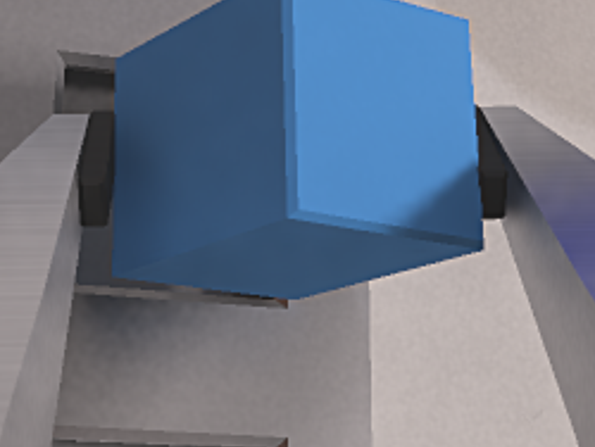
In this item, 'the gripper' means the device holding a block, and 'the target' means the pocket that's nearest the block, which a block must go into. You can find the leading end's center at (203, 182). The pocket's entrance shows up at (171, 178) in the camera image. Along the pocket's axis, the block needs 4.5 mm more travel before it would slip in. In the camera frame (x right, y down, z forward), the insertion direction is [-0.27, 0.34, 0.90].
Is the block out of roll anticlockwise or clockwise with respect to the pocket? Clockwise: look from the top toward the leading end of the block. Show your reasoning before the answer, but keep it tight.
Across its leading end, its midline runs from (202, 86) to (204, 283)
Matched to the pocket, that would run from (205, 87) to (200, 283)
So it's rolled about 2° anticlockwise
Final answer: Anticlockwise

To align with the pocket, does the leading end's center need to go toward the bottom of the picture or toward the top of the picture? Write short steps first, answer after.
Leading end at (203, 182), pocket at (171, 178)
Gap along the axis ≈ 4.5 mm
Pushed straight in, it lands at (191, 195)
Its miss has a component of 15.2 px toward the bottom of the picture
Scale that way ≈ 9.87 px/mm
Offset = 15.2 / 9.87 = 1.5 mm
Final answer: Up

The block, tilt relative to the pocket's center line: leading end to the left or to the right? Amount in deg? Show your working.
Leading end at (203, 182)
20 mm back along its center line: (336, 130)
If it were straight, that would be at (265, 117)
The difference has a component of 75.9 px to the right
At about 11.42 px/mm, that's 75.9 / 11.42 = 6.6 mm
Its top leans asin(6.6 / 20) = 19° that way, so its leading end points to the left
Final answer: 19° left

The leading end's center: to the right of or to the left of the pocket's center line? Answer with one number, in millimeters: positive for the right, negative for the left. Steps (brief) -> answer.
Leading end at (203, 182), pocket at (171, 178)
Gap along the axis ≈ 4.5 mm
Pushed straight in, it lands at (191, 195)
Its miss has a component of 20.1 px to the right
Scale that way ≈ 9.98 px/mm
Offset = 20.1 / 9.98 = 2.0 mm
Final answer: 2.0

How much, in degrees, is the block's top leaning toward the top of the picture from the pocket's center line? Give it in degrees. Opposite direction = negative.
0

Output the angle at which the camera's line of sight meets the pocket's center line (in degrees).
21

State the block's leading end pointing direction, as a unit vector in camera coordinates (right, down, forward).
[-0.58, 0.28, 0.77]

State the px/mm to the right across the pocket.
10.0

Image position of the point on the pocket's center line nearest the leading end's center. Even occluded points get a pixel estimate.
(182, 165)

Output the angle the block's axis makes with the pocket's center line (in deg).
19
